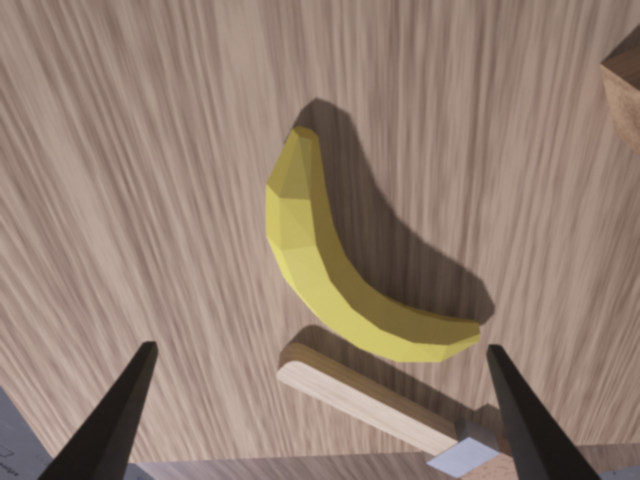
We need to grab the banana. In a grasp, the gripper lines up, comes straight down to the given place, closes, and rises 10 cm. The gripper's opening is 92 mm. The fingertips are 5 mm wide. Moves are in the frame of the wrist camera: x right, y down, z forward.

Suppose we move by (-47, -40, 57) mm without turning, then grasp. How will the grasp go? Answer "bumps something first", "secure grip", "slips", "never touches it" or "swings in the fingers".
bumps something first

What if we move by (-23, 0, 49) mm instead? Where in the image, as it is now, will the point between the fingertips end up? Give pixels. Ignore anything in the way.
(261, 319)

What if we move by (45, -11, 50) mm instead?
(440, 291)

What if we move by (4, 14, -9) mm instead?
(336, 409)

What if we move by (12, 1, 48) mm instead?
(354, 322)

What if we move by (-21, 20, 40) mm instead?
(263, 380)

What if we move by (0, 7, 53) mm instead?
(321, 335)
